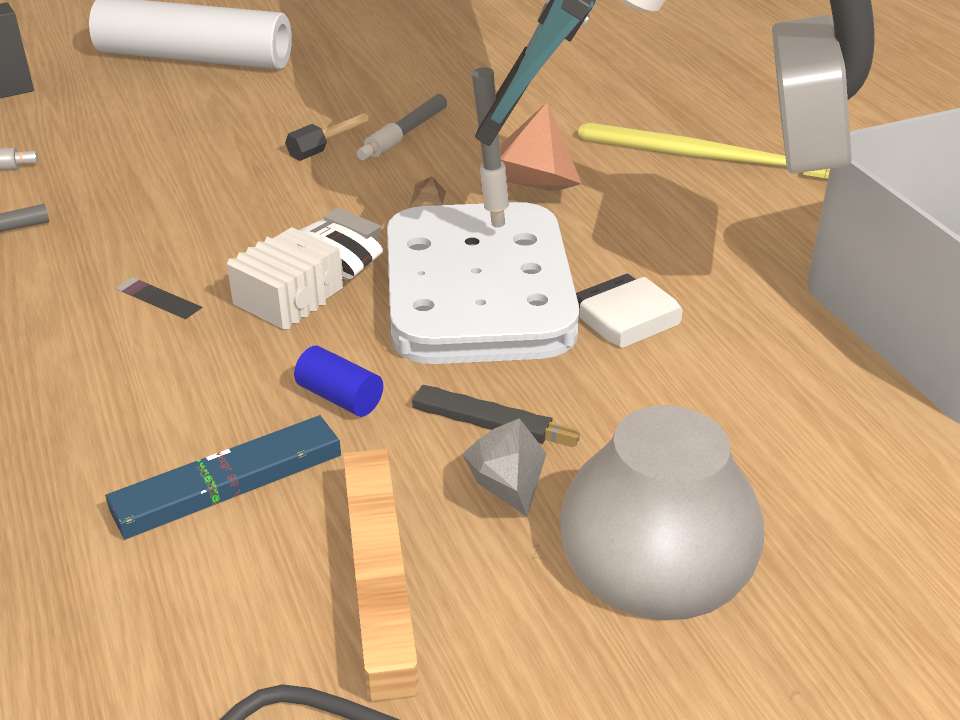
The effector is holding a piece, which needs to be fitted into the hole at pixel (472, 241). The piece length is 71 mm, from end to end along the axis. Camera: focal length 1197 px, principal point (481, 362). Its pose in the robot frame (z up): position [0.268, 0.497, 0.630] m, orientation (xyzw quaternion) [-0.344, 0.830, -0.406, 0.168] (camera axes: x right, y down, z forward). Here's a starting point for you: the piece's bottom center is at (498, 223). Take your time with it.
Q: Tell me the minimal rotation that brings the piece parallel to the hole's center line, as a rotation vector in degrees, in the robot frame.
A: [5, -3, 0]

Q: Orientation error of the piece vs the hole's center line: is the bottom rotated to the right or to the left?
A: right

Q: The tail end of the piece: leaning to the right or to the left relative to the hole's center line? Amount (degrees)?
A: 6° left

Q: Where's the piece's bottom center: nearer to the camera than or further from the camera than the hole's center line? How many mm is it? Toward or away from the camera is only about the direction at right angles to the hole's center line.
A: 3.6 mm further

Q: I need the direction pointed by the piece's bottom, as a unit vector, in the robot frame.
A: [-0.05, -0.09, -0.99]

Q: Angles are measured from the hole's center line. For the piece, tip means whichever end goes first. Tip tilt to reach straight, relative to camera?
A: 2° toward the camera.

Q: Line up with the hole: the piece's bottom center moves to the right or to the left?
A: left

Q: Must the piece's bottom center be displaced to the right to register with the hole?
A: no

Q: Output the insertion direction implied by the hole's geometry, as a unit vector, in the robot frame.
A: [0.00, 0.00, -1.00]

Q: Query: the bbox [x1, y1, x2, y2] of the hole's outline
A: [465, 237, 479, 245]

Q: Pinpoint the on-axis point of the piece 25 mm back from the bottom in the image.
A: (493, 173)

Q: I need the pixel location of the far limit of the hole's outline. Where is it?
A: (472, 237)

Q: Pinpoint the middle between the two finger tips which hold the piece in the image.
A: (487, 127)

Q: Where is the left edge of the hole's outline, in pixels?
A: (465, 241)

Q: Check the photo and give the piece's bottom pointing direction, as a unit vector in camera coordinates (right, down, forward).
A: [0.10, 0.77, 0.64]

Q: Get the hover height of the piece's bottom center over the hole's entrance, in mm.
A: 6.7

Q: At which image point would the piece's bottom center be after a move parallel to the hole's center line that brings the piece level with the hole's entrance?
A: (498, 237)

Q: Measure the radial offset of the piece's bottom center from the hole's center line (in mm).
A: 11.9
